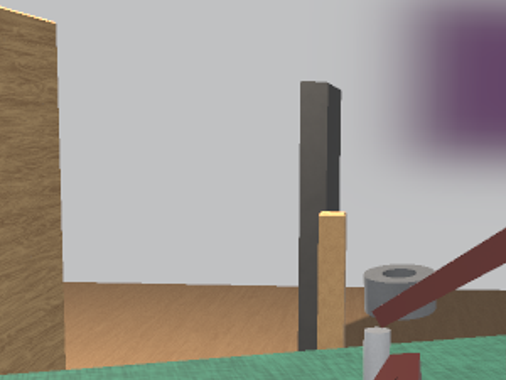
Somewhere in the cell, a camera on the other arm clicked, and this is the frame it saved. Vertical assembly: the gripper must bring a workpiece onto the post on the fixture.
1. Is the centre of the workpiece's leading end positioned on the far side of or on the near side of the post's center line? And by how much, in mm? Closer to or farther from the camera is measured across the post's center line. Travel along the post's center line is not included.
Unclear from this view: probably between 6 mm to the near side and 5 mm to the far side. I'd look again from closer, or from another side.
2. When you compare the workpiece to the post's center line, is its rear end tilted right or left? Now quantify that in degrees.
3 degrees left
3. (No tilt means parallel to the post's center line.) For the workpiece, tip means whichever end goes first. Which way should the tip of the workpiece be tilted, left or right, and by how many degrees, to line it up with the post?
Left, 3 degrees
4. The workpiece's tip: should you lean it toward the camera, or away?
toward
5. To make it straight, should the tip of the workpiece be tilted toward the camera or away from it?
The tip should be tilted 5° toward the camera.
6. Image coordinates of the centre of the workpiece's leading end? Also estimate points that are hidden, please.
[400, 309]
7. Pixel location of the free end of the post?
[377, 330]
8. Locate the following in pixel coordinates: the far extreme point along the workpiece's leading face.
[400, 299]
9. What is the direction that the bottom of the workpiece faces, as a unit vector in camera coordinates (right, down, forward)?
[0.01, 0.97, 0.22]
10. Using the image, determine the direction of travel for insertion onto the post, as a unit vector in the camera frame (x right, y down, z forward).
[-0.03, 0.99, 0.13]
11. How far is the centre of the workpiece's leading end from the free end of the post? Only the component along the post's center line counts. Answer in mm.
9 mm
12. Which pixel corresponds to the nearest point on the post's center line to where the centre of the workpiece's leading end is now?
[377, 306]
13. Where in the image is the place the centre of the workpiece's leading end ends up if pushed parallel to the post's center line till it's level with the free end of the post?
[399, 333]
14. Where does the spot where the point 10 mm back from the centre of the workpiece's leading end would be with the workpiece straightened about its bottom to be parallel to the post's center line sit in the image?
[401, 281]
